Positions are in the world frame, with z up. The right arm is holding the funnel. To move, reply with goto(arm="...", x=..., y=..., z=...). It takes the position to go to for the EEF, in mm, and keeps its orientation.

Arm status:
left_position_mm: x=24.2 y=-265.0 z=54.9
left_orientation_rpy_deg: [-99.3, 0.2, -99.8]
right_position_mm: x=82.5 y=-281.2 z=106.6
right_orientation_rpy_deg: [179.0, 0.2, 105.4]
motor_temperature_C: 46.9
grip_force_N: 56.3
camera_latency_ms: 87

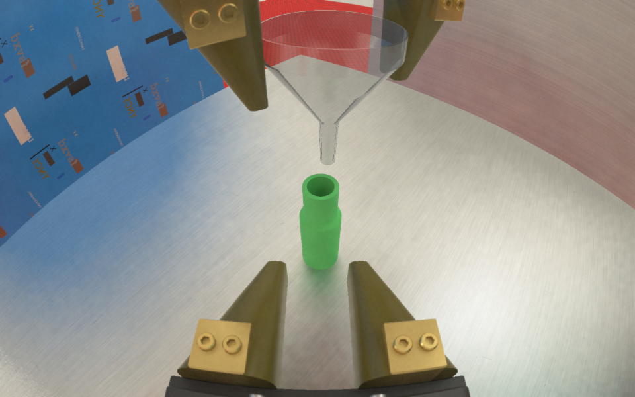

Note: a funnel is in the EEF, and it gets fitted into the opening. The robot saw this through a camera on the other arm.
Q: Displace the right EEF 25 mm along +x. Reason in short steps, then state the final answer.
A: Now at x=82.5 y=-281.2 z=106.6
Move by x=25.0 y=0.0 z=0.0
x: 82.5 + 25.0 = 107.5
y: -281.2 + 0.0 = -281.2
z: 106.6 + 0.0 = 106.6
=> goto(arm="right", x=107.5, y=-281.2, z=106.6)
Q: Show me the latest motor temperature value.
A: 46.9 C
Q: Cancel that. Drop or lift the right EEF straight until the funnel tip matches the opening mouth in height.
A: goto(arm="right", x=82.5, y=-281.2, z=106.4)
